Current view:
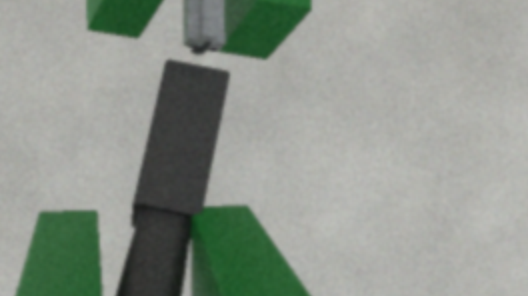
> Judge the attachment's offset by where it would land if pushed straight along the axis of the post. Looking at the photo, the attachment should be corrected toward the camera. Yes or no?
Yes
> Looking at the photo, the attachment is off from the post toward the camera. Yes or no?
No
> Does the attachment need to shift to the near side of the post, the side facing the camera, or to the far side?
near
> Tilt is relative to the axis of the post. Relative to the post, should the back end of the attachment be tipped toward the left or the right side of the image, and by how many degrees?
Toward the right side, 11 degrees
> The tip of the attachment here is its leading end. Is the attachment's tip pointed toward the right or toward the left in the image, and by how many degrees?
Toward the right, 11°
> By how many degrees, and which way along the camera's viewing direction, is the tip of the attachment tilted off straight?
3° away from the camera
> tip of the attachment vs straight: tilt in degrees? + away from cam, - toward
+3°
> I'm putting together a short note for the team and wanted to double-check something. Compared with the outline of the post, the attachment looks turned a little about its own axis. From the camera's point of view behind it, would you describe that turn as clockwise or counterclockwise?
Counterclockwise
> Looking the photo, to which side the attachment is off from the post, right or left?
Left
